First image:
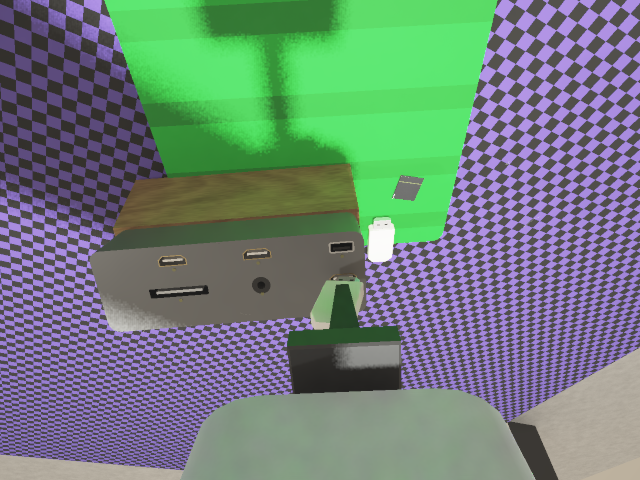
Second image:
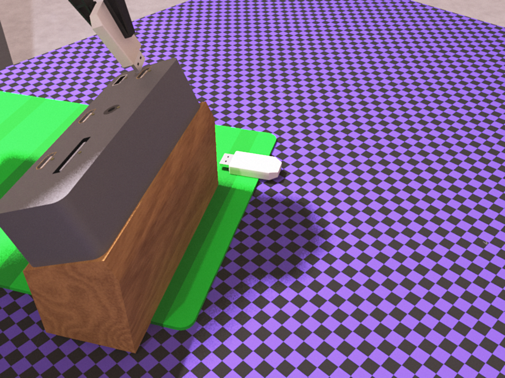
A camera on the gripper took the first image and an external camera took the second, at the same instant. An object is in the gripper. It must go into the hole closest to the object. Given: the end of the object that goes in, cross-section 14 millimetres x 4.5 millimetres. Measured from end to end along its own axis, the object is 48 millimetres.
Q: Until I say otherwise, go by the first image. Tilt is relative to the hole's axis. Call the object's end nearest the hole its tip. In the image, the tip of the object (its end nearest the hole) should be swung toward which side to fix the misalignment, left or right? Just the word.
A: left
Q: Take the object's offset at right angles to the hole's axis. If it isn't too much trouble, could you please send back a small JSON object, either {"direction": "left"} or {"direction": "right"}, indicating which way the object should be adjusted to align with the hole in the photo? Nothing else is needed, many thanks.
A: {"direction": "left"}
